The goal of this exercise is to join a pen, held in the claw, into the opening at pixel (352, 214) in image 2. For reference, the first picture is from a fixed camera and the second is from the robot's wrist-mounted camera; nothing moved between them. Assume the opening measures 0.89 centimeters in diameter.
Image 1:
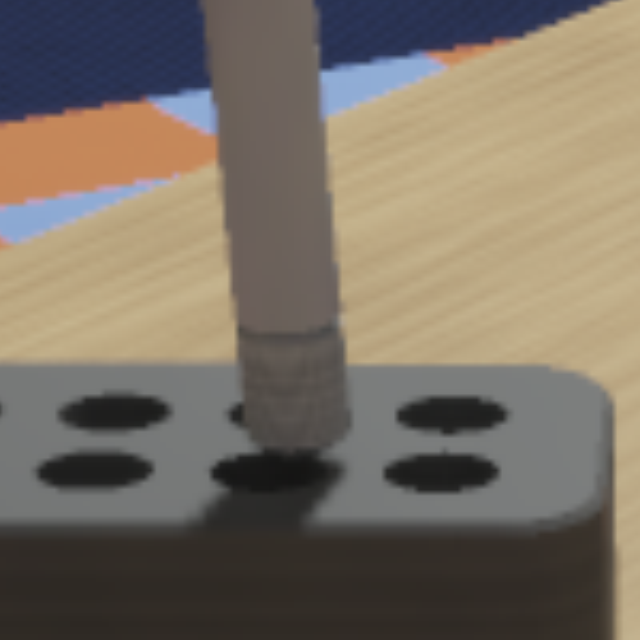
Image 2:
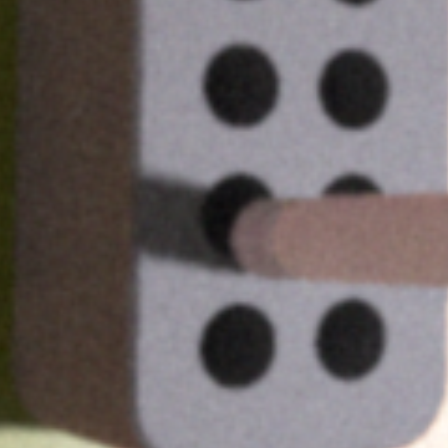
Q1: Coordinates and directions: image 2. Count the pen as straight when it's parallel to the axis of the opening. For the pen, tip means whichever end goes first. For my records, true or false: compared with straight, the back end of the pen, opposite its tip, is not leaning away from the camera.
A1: True
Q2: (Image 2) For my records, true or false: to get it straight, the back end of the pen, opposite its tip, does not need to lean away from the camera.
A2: False
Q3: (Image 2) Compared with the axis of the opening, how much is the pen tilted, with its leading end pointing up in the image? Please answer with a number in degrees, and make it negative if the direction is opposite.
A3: -2
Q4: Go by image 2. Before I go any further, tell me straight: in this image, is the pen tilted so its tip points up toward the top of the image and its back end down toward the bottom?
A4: No
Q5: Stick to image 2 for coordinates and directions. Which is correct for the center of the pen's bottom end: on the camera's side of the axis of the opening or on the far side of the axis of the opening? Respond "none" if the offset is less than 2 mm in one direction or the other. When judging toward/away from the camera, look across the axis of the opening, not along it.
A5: camera's side
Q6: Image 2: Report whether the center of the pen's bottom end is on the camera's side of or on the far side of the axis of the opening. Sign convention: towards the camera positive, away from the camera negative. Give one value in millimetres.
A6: 10.8
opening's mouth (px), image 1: (283, 413)
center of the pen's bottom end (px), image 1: (299, 440)
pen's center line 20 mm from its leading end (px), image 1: (276, 192)
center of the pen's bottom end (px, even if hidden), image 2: (266, 239)
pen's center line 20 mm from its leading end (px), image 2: (355, 239)
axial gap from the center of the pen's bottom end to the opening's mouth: 1.8 mm
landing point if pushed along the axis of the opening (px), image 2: (258, 238)
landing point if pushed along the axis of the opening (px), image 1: (300, 462)
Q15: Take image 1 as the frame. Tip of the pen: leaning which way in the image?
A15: Right
